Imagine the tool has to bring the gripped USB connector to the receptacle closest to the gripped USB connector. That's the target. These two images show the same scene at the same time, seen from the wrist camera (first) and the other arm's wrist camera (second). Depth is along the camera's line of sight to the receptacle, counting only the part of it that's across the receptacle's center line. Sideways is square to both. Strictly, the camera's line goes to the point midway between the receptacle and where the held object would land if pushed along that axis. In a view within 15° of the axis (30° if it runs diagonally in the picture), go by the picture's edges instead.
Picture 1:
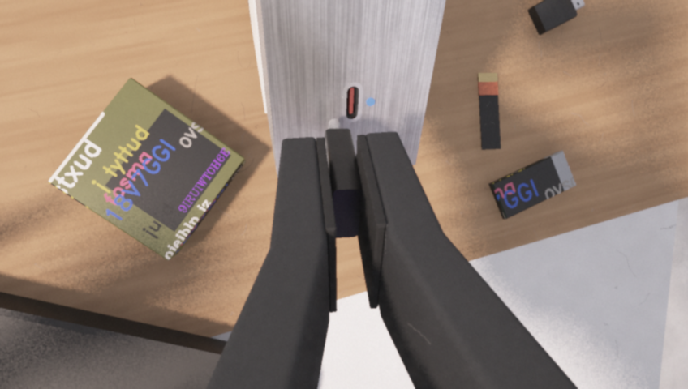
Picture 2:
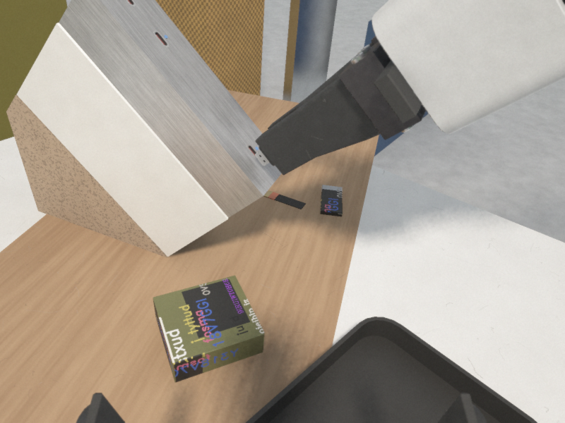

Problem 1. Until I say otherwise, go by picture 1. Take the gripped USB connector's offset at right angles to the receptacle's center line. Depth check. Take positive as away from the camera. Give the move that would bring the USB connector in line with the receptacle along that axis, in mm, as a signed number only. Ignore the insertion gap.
-3.4
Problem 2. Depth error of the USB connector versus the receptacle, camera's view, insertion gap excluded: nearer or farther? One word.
farther
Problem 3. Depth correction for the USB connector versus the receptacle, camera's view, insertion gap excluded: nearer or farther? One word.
nearer
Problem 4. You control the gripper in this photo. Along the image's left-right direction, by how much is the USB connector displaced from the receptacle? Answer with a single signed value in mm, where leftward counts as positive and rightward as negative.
+6.5 mm
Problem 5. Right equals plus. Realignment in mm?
6.5 mm
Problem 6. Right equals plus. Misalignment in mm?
-6.5 mm
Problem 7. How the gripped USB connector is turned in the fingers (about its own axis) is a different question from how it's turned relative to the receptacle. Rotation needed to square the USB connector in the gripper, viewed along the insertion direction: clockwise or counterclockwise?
Counterclockwise
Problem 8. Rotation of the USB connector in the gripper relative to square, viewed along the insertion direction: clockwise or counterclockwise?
Clockwise
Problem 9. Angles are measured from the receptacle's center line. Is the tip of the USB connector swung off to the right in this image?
Yes.
